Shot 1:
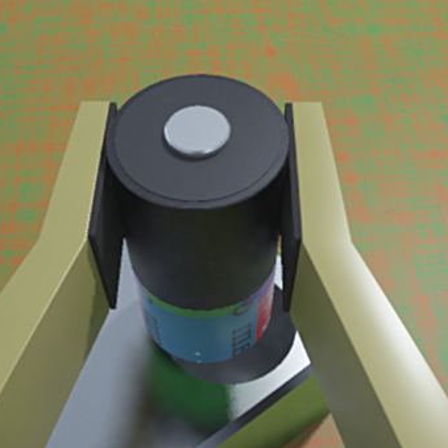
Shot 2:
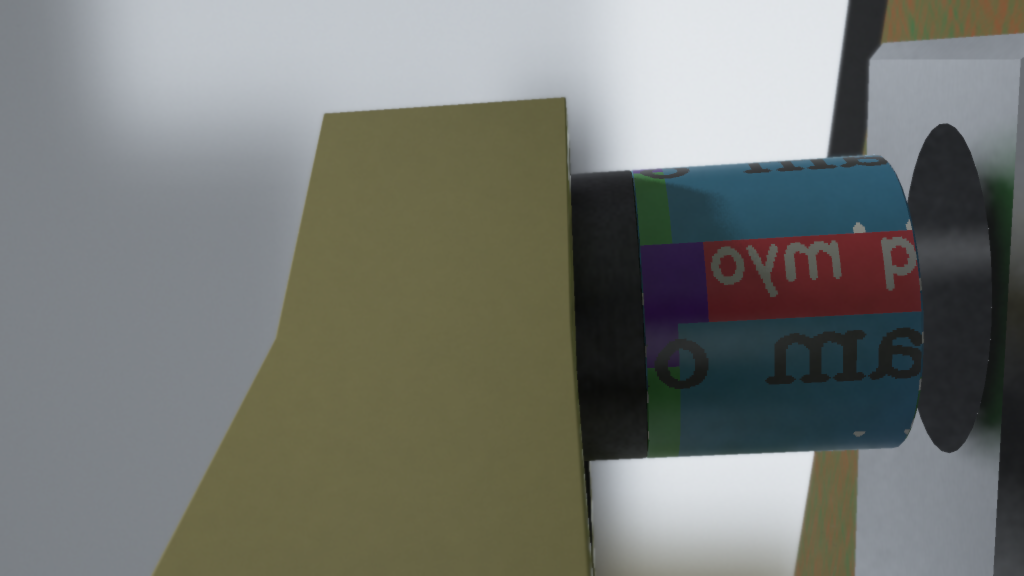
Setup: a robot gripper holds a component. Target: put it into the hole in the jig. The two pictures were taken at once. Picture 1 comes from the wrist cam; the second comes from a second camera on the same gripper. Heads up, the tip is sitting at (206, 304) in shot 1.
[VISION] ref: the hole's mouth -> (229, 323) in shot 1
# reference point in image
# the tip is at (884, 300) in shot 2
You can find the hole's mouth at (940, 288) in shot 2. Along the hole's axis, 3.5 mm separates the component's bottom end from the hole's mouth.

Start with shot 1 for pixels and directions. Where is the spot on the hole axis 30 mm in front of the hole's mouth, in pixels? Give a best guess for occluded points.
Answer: (230, 234)
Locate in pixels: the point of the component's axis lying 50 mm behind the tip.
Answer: (197, 134)
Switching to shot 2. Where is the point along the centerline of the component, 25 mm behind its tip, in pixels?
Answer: (603, 315)
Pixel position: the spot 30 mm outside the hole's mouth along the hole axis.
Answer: (584, 292)
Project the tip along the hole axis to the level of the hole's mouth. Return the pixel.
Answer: (925, 300)
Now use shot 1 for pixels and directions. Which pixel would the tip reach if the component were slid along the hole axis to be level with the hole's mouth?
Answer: (206, 312)
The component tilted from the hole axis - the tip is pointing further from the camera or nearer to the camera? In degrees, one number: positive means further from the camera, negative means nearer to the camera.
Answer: 2.8
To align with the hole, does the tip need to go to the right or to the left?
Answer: right
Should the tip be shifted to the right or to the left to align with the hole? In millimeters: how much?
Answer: right, 5 mm
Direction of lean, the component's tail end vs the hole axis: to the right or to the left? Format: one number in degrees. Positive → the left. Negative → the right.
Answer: 0.5
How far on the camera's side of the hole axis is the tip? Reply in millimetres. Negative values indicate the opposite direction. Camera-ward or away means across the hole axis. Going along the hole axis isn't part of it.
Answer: -2
